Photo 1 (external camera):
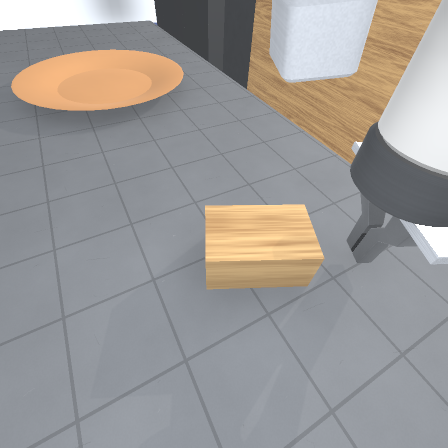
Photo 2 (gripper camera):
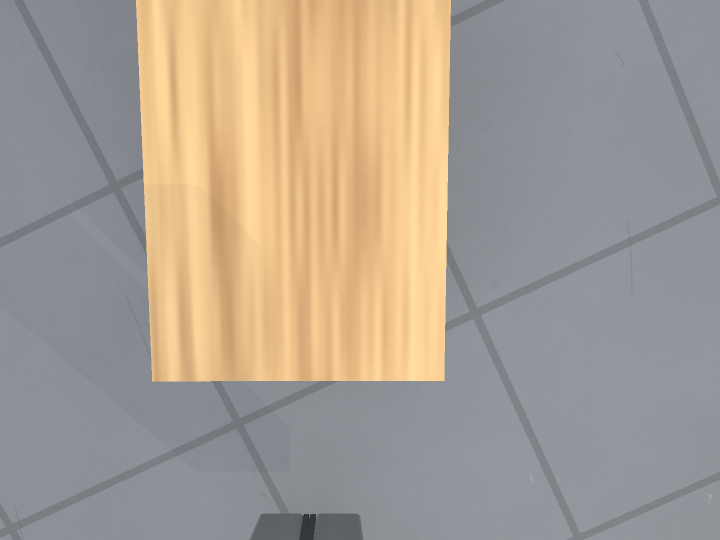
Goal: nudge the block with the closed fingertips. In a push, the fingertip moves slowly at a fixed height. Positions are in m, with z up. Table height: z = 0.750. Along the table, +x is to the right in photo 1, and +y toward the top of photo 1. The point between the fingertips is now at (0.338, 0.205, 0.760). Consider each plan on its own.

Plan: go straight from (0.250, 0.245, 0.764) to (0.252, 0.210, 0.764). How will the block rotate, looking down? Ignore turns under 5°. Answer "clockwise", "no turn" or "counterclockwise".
counterclockwise

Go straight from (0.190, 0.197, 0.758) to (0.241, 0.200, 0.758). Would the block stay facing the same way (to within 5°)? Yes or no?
Yes

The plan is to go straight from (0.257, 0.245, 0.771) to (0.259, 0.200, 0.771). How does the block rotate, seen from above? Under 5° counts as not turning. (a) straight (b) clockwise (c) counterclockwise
a

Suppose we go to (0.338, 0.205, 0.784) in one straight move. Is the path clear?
Yes.

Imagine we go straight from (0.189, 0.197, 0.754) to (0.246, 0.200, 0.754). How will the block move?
It slides along with almost no turn.

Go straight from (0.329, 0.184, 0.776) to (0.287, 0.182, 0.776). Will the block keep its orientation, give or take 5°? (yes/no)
no
